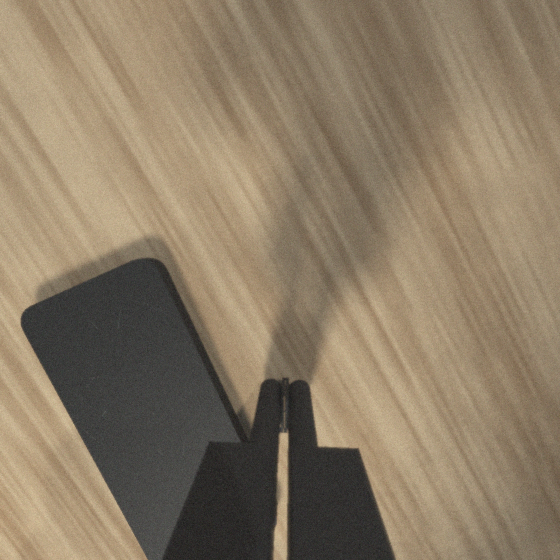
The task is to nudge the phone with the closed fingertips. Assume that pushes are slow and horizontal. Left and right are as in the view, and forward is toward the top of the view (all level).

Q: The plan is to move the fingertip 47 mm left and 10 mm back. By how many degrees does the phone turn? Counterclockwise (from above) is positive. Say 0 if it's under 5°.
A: 0
